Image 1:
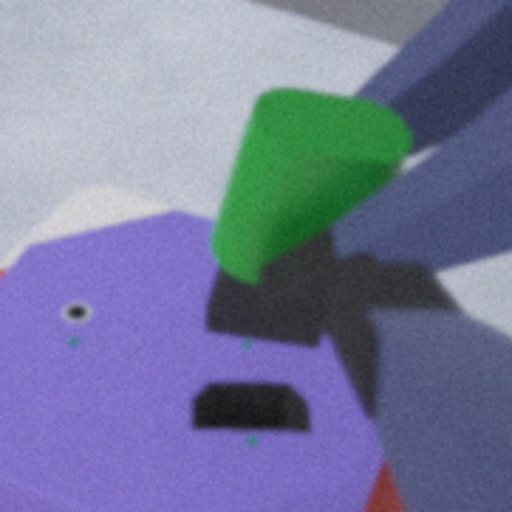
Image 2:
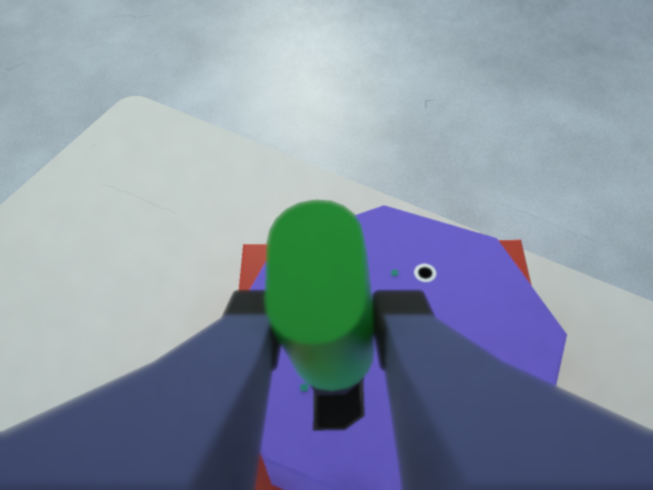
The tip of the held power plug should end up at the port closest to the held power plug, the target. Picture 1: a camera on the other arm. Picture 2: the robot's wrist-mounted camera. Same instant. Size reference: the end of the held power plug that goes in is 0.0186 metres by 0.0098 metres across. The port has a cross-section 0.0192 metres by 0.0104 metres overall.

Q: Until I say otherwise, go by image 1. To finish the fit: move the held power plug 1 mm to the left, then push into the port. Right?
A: Not yet. Tilt the held power plug's rear end 11° to the left and 3° away from the viewer, pivoting on its bottom. Then make that move, and push it straight in.
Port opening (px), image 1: (250, 406)
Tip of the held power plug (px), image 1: (260, 319)
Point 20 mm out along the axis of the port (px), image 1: (255, 322)
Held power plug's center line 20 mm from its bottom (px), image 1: (291, 233)
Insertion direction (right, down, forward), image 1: [0.03, 0.81, 0.59]
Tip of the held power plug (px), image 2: (339, 349)
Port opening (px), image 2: (338, 387)
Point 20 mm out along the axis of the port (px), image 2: (337, 346)
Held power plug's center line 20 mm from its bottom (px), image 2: (329, 317)
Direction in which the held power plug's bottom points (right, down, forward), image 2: [0.10, 0.44, 0.89]
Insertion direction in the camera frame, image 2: [0.03, 0.60, 0.80]
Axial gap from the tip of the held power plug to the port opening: 20 mm
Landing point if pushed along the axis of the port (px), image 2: (340, 390)
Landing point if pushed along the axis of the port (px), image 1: (254, 404)
